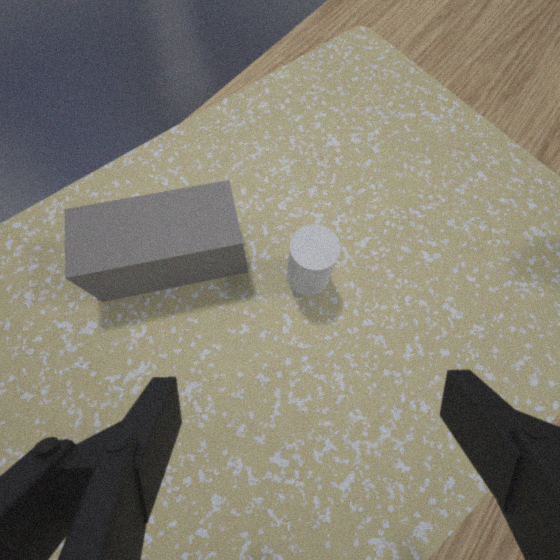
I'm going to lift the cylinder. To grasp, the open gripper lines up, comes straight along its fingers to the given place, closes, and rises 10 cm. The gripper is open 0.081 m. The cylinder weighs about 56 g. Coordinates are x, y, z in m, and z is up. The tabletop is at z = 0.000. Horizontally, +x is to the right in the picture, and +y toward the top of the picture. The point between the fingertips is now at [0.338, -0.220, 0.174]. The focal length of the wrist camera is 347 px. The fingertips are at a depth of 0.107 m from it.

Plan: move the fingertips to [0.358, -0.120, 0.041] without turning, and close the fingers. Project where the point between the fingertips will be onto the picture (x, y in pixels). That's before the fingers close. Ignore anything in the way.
[316, 266]

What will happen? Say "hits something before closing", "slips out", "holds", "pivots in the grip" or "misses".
holds

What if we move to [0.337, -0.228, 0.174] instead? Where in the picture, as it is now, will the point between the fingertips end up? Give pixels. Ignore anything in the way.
[308, 427]

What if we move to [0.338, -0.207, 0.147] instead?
[304, 366]

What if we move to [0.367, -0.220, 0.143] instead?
[378, 400]

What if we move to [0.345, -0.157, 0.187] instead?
[328, 197]

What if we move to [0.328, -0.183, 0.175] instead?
[278, 282]

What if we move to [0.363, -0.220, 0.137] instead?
[363, 400]

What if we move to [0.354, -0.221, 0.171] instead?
[360, 401]

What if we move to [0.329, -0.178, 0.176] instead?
[282, 269]
